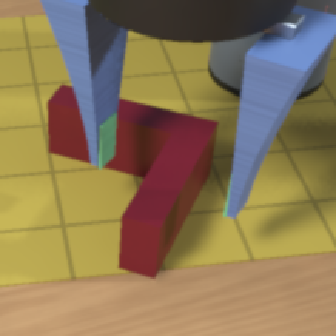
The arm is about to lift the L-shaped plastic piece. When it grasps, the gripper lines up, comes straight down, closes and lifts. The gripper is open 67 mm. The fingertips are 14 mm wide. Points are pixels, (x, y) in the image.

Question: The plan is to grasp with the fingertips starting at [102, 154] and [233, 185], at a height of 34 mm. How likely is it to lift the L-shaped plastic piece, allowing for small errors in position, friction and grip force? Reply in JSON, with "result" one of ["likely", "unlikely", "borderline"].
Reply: {"result": "borderline"}
